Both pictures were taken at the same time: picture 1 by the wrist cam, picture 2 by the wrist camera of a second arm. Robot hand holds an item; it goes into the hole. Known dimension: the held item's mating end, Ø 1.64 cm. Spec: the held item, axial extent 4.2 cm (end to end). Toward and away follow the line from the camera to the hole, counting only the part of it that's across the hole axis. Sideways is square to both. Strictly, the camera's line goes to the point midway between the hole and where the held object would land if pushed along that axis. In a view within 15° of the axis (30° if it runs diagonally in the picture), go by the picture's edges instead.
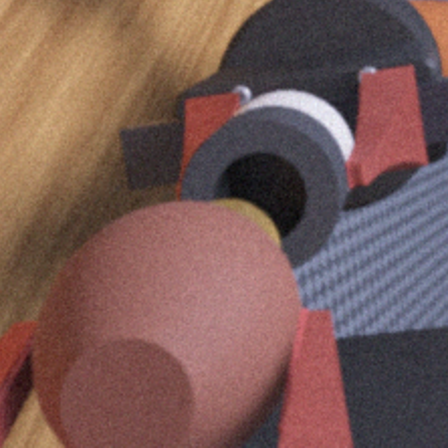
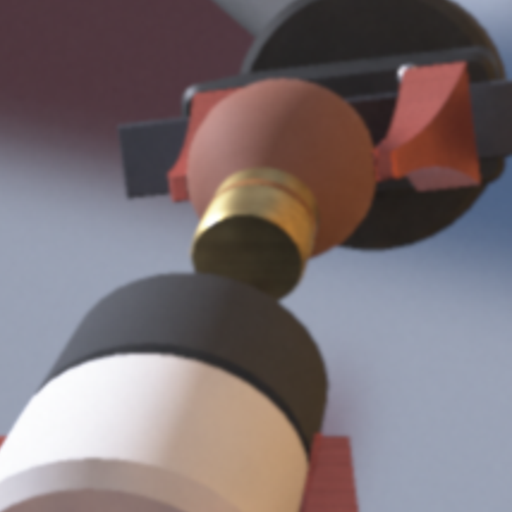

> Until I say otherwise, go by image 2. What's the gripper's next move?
It's lined up and straight, so guide it straight in.
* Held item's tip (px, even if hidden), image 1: (228, 249)
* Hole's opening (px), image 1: (260, 198)
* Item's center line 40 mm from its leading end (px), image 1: (135, 390)
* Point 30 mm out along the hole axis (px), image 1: (219, 259)
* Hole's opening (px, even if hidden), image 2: (199, 379)
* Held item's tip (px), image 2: (247, 261)
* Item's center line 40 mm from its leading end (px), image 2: (297, 136)
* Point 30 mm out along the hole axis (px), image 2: (255, 239)
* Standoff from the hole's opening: 24.9 mm
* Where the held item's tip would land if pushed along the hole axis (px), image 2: (199, 382)
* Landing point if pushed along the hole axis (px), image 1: (261, 200)
